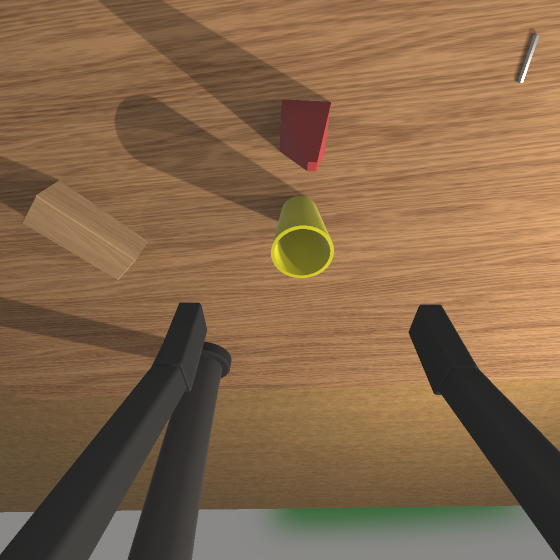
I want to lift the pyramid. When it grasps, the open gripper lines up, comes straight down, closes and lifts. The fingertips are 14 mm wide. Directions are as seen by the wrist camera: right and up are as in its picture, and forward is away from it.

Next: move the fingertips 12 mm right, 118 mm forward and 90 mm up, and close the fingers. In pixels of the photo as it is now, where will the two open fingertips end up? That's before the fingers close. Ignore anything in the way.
(255, 187) and (361, 188)

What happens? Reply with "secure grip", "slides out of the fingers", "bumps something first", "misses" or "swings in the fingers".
misses

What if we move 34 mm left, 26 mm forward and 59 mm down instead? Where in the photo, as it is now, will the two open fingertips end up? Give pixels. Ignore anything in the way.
(149, 428) and (320, 430)

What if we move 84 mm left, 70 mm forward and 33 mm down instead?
(101, 355) and (233, 356)

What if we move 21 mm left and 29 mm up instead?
(154, 247) and (362, 248)

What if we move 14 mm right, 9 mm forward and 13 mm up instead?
(242, 284) and (435, 285)

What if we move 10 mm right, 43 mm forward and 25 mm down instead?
(241, 352) and (395, 354)

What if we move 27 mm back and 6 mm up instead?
(183, 310) and (451, 312)

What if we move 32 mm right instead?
(283, 317) and (492, 318)
